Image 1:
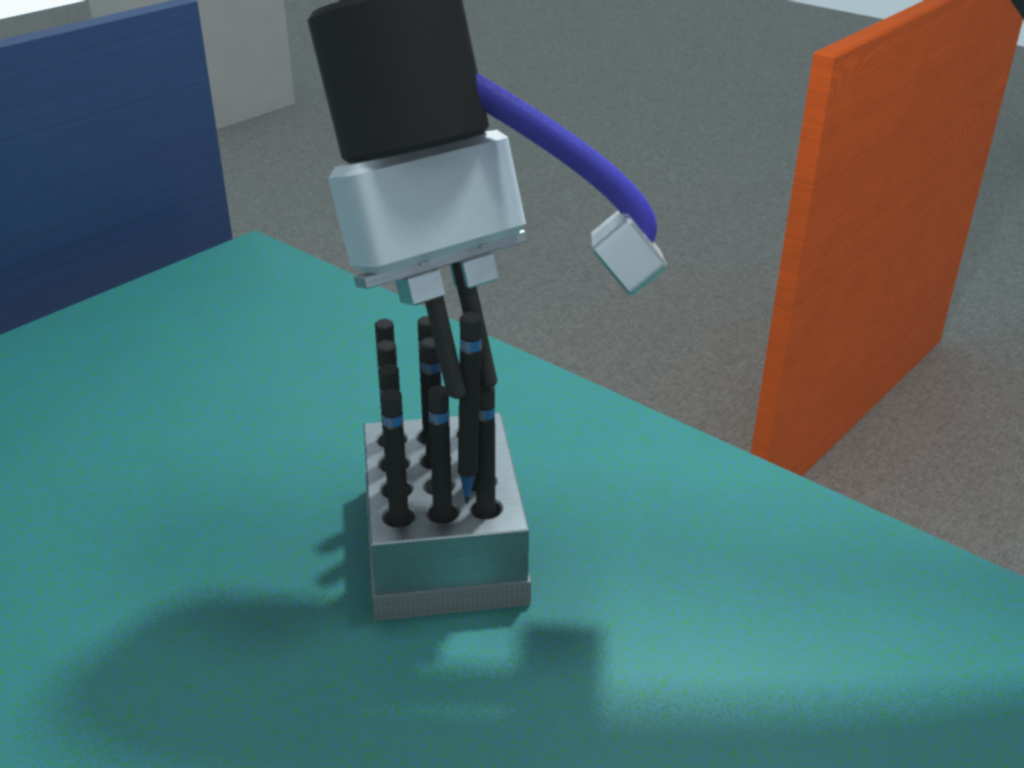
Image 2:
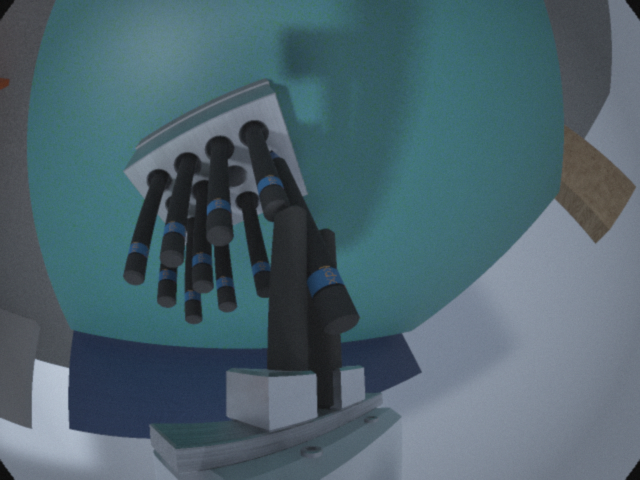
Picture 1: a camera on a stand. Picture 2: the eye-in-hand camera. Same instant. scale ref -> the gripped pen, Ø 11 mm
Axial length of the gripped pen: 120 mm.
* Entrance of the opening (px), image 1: (438, 484)
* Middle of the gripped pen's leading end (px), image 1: (466, 503)
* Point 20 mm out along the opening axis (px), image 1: (437, 457)
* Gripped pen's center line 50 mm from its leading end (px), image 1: (468, 430)
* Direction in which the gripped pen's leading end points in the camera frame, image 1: [-0.04, 0.84, 0.54]
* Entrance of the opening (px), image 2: (234, 177)
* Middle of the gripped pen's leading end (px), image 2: (271, 150)
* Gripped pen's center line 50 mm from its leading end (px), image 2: (287, 191)
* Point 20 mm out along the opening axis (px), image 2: (235, 192)
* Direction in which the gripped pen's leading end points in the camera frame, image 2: [-0.31, -0.68, 0.66]
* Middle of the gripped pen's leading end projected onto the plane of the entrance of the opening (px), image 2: (268, 144)
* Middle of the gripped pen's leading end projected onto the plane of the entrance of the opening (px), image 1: (467, 517)

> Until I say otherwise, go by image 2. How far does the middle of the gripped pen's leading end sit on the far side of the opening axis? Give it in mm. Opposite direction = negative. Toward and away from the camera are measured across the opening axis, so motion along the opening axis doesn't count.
-18.8

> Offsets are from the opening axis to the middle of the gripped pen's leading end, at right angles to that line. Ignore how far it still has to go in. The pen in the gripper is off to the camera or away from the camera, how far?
To the camera, 18.8 mm.

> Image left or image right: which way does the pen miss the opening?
Image right

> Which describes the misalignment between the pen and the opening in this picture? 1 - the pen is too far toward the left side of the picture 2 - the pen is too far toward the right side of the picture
2

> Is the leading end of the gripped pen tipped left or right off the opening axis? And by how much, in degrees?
Right, 1°

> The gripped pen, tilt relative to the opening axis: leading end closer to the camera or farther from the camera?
Farther
